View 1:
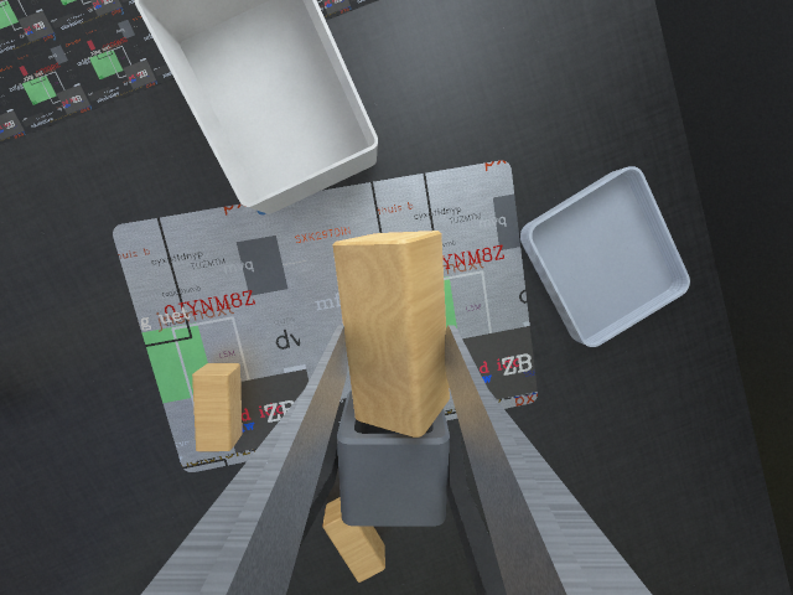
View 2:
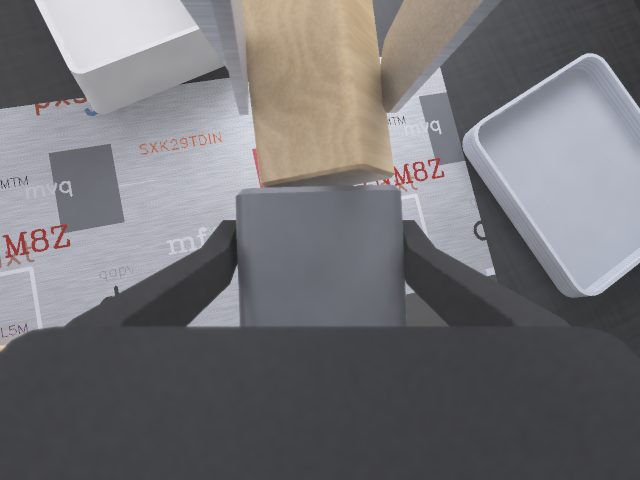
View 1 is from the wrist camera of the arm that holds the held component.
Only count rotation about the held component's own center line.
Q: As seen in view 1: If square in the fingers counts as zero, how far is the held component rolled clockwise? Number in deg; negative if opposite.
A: +30
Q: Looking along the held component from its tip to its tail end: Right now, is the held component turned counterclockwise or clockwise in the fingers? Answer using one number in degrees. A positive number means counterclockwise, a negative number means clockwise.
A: +30
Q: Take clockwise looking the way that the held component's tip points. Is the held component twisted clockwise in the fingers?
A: yes
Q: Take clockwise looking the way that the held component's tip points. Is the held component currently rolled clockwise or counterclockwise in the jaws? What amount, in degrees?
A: 30° clockwise
